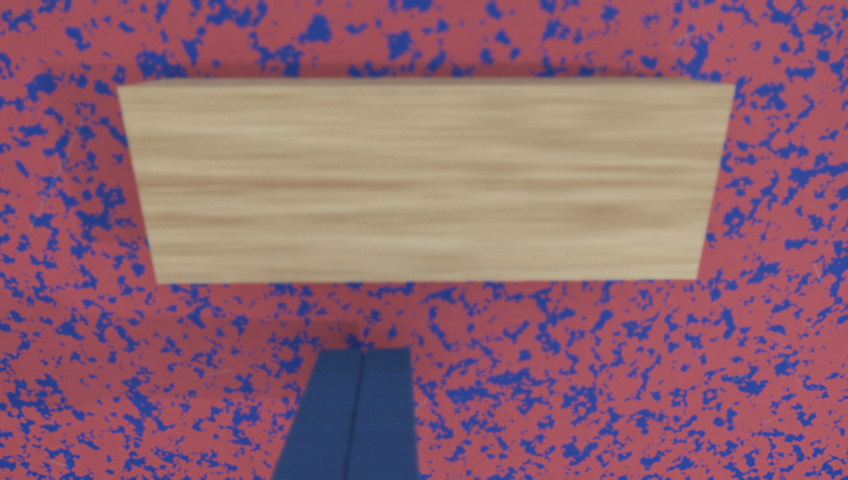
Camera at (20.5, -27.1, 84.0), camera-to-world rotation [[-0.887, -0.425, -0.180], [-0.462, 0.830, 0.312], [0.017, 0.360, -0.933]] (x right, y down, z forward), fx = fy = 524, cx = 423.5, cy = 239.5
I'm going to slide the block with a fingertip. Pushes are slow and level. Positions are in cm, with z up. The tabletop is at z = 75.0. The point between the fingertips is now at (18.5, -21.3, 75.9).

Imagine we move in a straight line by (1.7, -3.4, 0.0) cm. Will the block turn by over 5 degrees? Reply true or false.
true

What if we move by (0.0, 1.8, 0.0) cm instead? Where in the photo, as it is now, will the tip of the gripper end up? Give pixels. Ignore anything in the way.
(329, 455)

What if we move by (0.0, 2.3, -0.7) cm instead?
(324, 448)
